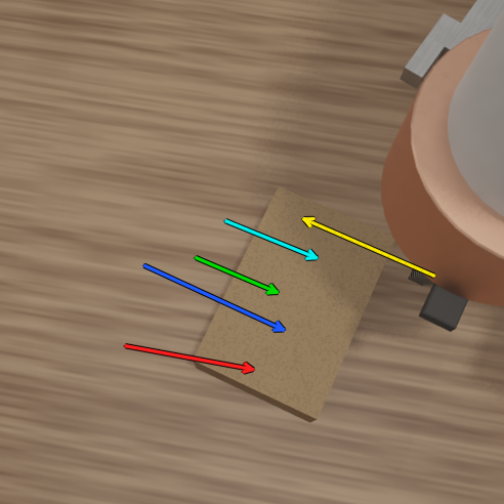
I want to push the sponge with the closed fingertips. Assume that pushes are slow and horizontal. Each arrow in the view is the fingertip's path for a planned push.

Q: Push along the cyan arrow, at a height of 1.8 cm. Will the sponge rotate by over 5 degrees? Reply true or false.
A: true
